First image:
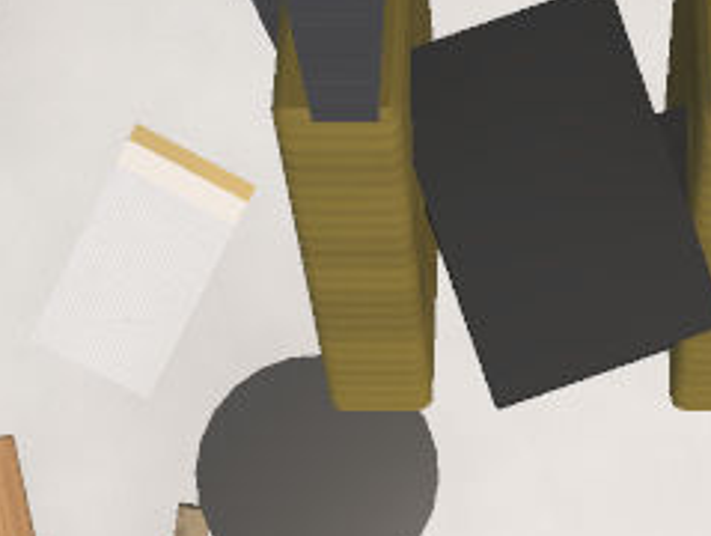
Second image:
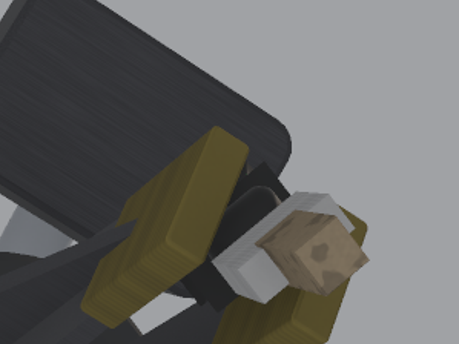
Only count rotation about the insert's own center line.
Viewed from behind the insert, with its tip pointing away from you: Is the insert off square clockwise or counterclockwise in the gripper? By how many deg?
counterclockwise, 20°

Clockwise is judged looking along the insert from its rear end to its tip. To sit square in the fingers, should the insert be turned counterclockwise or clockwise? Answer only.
clockwise

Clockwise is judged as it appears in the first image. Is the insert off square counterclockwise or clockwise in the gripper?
counterclockwise
